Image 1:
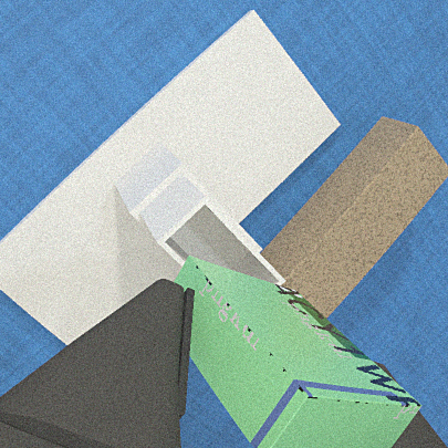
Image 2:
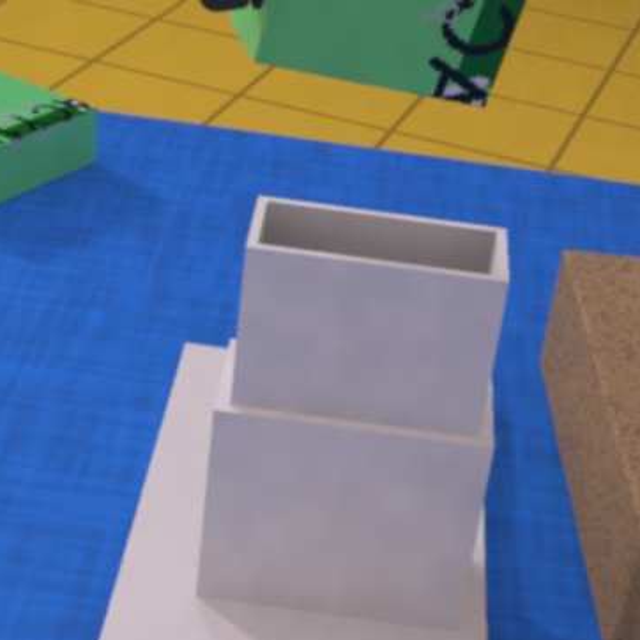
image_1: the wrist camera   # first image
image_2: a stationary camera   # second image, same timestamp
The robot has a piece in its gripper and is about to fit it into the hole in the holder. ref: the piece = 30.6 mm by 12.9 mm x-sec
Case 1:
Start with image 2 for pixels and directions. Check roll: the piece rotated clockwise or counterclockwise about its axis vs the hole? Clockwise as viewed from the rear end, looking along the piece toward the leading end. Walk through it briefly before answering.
Across its leading end, its midline runs from [240, 40] to [466, 86]
Matched to the hole, that would run from [237, 24] to [474, 103]
So it's rolled about 20° counterclockwise
So: Counterclockwise
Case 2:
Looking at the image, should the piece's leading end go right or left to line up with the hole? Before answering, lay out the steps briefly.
Leading end at [356, 64], hole at [380, 237]
Gap along the axis ≈ 24.2 mm
Pushed straight in, it lands at [333, 242]
Its miss has a component of 45.4 px left
Scale that way ≈ 7.64 px/mm
Offset = 45.4 / 7.64 = 5.9 mm
So: Right
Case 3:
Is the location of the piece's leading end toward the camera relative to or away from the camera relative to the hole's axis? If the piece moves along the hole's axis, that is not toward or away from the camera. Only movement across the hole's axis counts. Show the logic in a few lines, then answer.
Image 2: leading end at [356, 64], hole at [380, 237]
Image 1: leading end at [231, 299], hole at [224, 263]
Let g be the gap along the axis, d the offset away from image 2's camera, and s the offset to the right in image 2
s ≈ -5.9 mm
In image 2 it looks 20.4 mm out along the axis: 0.91 g + 0.42 d + 0.01 s = 20.4
In image 1 it looks -3.9 mm across the axis (right is positive): 1.0 d + 0.07 s = -3.9
Solving: g = 24.1 mm, d = -3.5 mm
So: Toward
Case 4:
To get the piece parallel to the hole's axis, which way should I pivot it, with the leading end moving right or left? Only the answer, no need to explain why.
Right
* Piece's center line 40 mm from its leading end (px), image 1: [341, 421]
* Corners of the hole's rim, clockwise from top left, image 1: [164, 242], [205, 203], [279, 281], [242, 316]
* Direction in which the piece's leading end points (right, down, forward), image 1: [-0.48, -0.28, 0.83]
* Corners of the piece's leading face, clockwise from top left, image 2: [228, 19], [450, 65], [484, 108], [253, 62]
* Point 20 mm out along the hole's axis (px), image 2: [401, 93]
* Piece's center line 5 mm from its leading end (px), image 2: [369, 26]
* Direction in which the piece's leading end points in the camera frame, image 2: [-0.30, 0.81, 0.51]
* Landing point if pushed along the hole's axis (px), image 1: [199, 257]
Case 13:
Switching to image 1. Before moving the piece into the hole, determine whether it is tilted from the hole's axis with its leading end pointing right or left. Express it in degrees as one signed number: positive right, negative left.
-7
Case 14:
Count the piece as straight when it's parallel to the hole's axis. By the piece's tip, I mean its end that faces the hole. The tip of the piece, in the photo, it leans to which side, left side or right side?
left
